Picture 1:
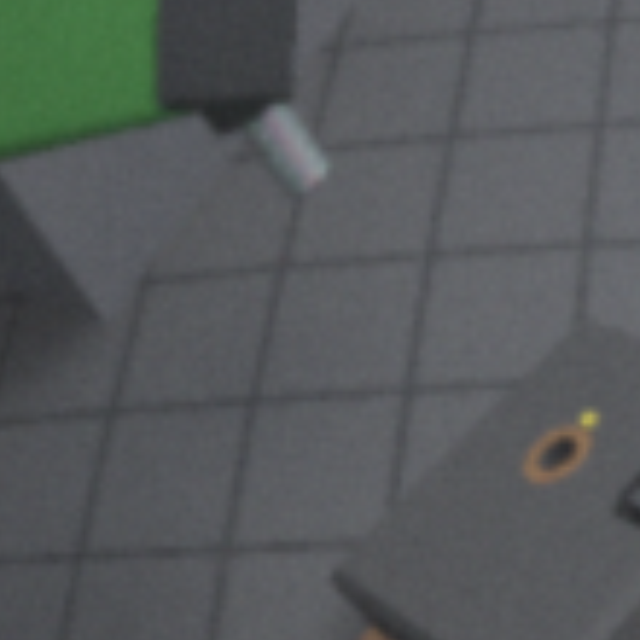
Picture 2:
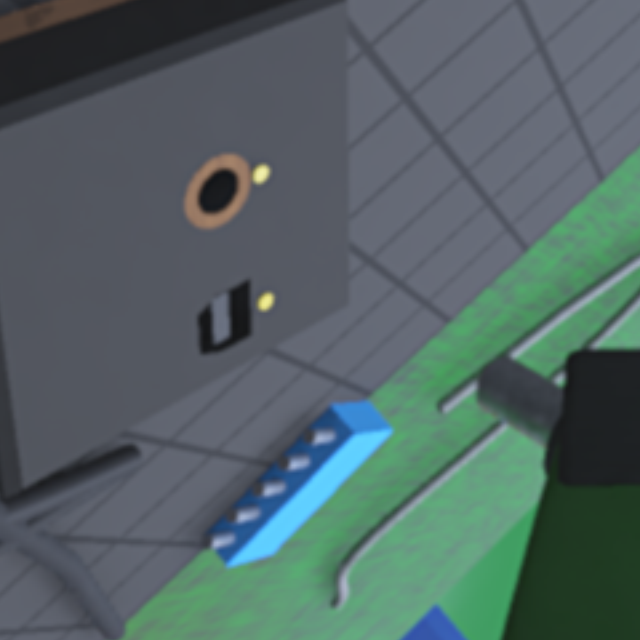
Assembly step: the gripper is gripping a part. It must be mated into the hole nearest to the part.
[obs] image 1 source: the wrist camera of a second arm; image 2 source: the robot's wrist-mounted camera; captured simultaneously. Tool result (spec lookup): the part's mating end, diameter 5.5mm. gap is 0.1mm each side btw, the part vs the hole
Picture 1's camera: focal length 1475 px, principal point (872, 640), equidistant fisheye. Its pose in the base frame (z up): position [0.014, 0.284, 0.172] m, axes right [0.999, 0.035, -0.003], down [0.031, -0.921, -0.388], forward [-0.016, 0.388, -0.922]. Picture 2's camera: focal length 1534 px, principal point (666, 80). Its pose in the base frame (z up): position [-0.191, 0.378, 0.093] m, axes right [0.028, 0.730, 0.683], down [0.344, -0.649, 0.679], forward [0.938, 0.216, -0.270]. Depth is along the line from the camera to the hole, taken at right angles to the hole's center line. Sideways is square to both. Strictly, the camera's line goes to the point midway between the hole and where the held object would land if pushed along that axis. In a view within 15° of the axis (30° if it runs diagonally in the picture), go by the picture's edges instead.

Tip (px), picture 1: (310, 185)
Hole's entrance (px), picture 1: (557, 454)
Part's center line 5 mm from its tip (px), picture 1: (284, 148)
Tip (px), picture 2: (490, 378)
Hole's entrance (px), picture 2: (218, 191)
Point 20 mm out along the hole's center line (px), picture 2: (340, 263)
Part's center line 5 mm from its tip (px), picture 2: (530, 402)
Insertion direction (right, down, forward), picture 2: [-0.79, -0.34, 0.51]
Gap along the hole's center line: 46.1 mm
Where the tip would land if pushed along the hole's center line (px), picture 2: (179, 191)
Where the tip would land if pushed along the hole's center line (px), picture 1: (518, 478)

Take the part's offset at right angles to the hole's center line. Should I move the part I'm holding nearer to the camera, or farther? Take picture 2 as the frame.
I should move it farther.

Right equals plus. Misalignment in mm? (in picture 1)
-5.5 mm

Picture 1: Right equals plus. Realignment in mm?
5.5 mm
